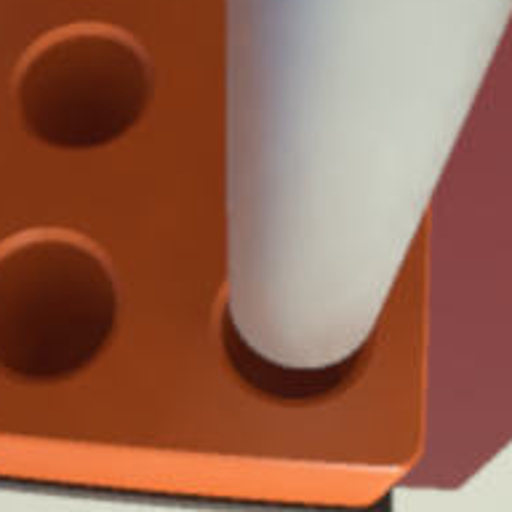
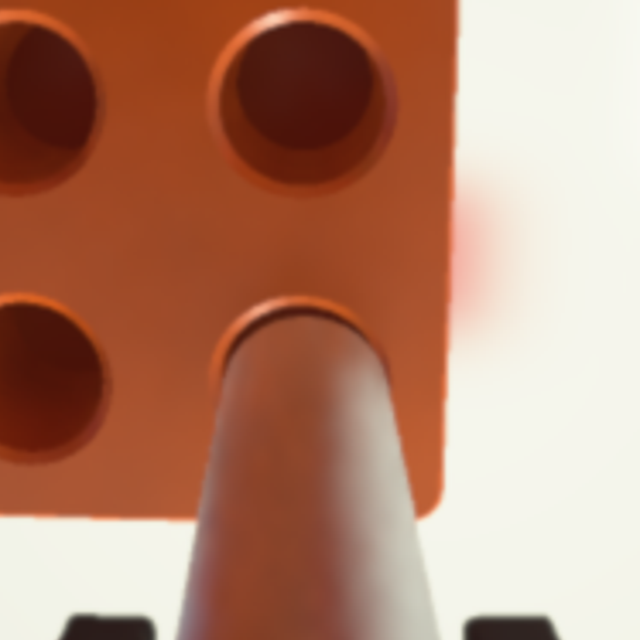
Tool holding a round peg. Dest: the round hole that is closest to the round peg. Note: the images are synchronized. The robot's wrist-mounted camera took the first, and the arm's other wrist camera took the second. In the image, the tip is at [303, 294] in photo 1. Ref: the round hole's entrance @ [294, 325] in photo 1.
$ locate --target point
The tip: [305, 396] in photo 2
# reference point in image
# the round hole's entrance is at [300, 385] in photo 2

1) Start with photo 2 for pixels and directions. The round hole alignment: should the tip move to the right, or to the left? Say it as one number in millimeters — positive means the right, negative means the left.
-1
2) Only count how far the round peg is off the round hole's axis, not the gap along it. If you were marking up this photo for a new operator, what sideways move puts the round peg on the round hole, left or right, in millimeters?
Left, 1 mm
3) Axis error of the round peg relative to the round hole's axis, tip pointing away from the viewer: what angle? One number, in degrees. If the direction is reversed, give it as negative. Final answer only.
0
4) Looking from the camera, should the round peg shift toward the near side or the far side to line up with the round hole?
Far side
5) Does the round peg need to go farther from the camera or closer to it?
Farther from the camera, by 2 mm.
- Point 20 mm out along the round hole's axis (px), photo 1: [301, 286]
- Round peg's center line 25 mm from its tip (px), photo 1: [315, 235]
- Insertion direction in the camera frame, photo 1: [-0.10, 0.34, 0.94]
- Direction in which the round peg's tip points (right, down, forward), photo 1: [-0.11, 0.33, 0.94]
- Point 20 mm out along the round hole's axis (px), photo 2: [299, 428]
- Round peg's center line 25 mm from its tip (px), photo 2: [305, 456]
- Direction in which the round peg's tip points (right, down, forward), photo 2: [-0.08, -0.22, 0.97]
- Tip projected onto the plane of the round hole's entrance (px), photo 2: [305, 373]
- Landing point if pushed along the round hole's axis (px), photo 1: [299, 315]
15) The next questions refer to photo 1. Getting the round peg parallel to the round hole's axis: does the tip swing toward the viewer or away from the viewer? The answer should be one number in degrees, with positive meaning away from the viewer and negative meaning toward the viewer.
0
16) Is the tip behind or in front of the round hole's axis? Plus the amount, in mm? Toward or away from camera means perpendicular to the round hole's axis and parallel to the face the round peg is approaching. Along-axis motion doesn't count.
2 mm behind
